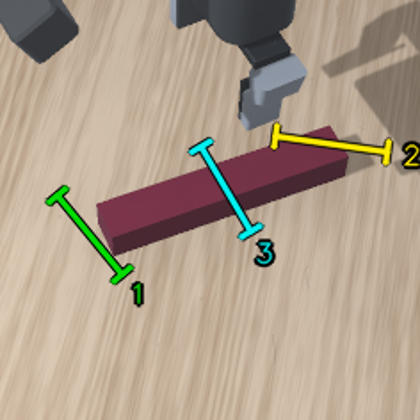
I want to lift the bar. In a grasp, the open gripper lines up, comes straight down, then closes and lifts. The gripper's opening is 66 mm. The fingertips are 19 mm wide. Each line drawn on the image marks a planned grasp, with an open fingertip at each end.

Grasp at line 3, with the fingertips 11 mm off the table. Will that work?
Yes
